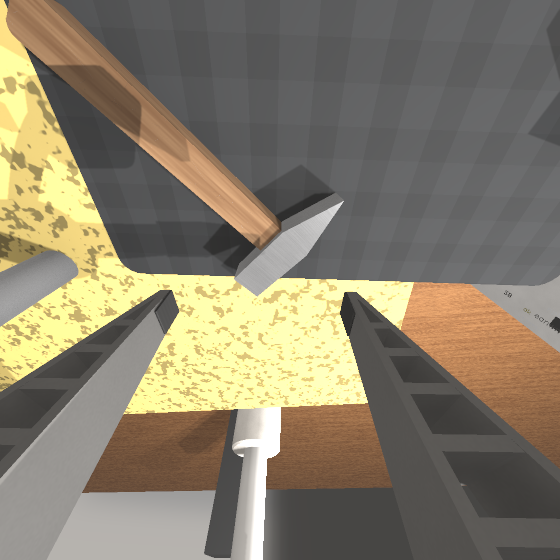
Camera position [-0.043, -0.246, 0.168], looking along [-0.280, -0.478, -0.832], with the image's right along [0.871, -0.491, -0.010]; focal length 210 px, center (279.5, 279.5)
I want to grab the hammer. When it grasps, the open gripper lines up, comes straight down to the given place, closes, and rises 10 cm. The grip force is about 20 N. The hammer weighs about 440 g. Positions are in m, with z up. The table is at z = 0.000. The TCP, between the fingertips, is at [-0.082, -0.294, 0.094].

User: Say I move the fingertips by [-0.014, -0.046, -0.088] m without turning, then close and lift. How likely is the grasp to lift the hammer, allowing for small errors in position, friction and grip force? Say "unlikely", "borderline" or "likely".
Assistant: unlikely

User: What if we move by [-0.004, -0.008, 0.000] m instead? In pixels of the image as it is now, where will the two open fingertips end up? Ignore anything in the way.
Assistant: [181, 315] and [339, 317]

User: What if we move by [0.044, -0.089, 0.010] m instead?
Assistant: [342, 391] and [477, 393]

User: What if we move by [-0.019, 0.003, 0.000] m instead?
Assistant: [142, 312] and [300, 313]

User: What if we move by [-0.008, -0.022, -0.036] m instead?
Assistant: [213, 293] and [328, 294]
